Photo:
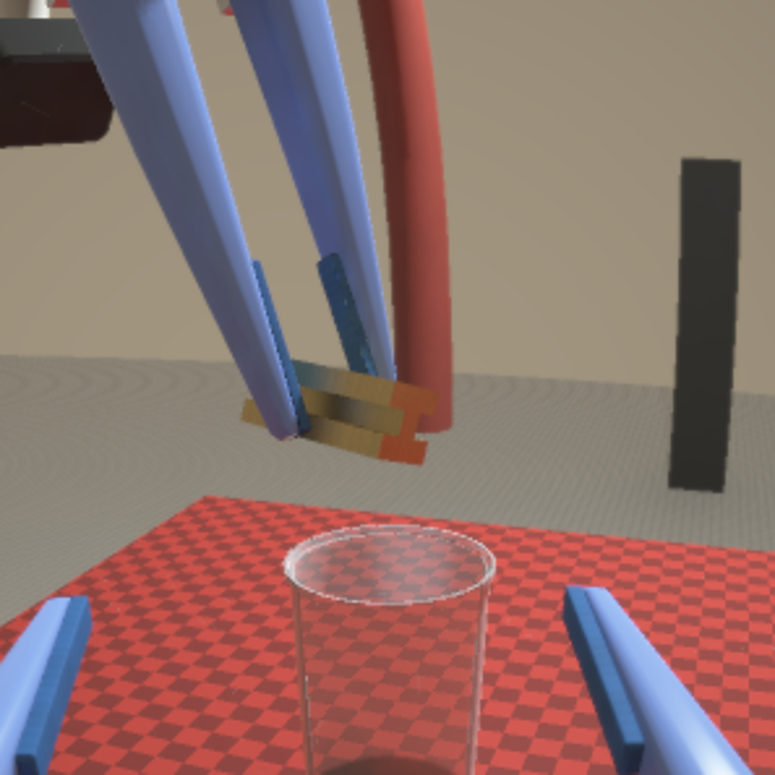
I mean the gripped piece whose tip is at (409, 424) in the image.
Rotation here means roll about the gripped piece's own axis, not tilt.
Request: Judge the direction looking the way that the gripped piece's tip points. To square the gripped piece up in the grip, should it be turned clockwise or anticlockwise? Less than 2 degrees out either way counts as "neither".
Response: clockwise
